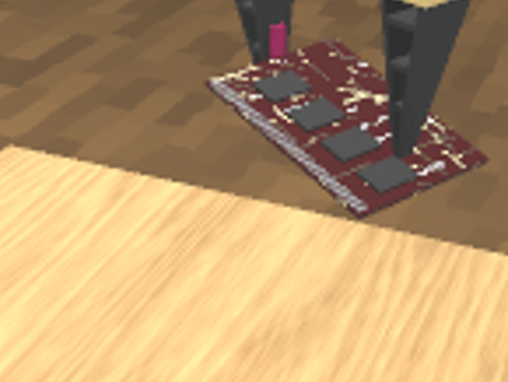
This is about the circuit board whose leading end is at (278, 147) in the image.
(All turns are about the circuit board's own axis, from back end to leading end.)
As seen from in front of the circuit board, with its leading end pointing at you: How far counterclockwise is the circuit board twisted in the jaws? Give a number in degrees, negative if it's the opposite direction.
-16
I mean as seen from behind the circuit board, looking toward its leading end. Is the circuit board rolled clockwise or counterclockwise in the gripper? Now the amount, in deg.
Counterclockwise, 16°
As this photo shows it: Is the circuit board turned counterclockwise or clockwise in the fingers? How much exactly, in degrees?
Clockwise, 16°
